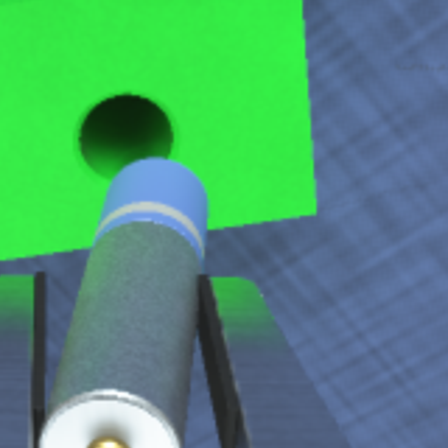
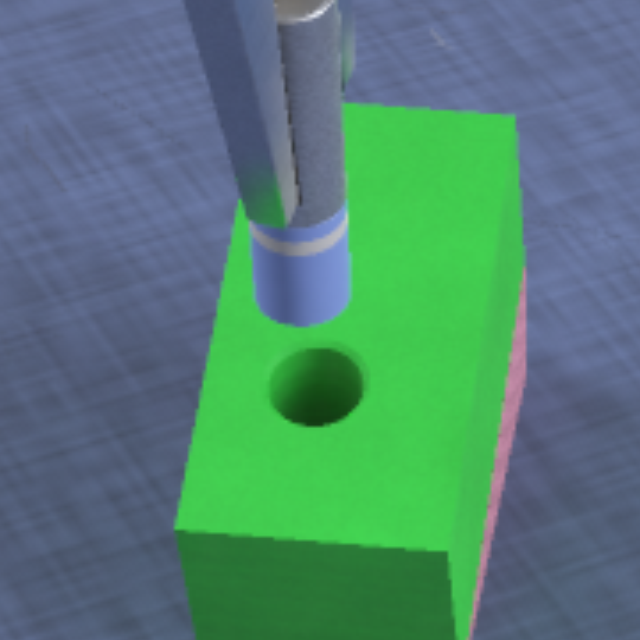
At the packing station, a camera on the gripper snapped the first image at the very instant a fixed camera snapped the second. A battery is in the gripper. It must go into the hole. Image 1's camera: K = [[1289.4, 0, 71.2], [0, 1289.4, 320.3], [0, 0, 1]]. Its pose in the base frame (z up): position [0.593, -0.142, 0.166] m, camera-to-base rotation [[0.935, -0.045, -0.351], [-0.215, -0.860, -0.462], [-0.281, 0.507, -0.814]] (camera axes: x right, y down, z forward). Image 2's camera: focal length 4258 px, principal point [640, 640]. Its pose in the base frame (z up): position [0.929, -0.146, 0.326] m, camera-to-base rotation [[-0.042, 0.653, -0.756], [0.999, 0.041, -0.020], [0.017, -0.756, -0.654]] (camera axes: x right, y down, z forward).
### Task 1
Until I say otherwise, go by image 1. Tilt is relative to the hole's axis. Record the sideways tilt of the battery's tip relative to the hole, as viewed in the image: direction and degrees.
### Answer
Right, 8.5°
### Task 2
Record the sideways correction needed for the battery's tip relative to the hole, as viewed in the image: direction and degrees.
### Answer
Left, 8.5°
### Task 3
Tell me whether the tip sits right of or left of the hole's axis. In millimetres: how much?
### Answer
2.2 mm right
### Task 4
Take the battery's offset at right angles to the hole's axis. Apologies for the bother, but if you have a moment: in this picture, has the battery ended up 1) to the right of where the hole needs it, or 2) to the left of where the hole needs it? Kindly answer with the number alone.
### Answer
1
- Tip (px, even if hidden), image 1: [157, 205]
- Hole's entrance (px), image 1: [126, 141]
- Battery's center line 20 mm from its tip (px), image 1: [139, 298]
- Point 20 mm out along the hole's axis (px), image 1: [136, 213]
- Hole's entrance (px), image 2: [315, 383]
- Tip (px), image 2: [302, 294]
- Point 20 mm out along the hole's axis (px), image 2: [300, 276]
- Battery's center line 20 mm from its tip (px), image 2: [295, 160]
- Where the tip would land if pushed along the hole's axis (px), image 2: [317, 399]
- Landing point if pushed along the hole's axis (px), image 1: [144, 134]
